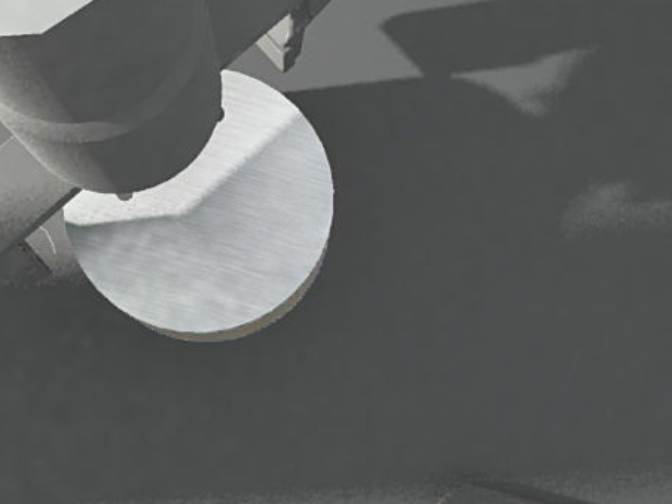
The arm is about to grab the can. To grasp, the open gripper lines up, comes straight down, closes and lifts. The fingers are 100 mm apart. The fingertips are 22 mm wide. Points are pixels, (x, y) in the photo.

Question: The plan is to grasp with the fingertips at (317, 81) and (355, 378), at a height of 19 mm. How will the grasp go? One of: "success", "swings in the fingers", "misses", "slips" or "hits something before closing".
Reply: slips
